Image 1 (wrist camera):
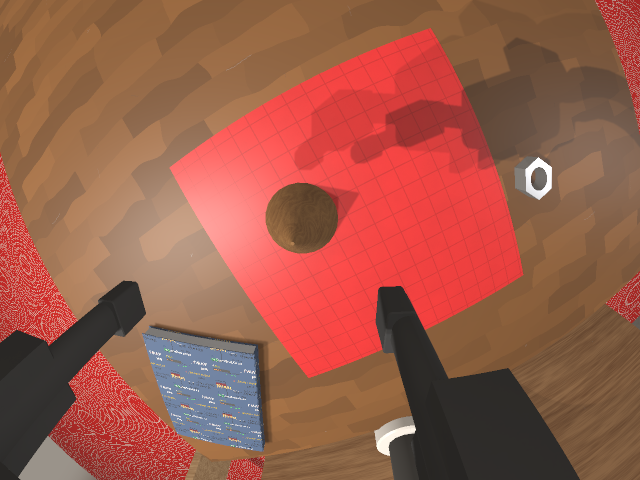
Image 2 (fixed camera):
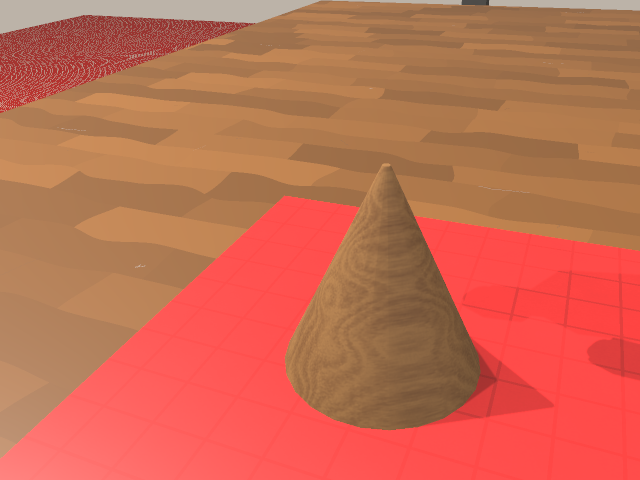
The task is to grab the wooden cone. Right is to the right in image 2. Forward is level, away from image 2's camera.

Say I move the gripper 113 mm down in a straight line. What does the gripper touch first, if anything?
Nothing
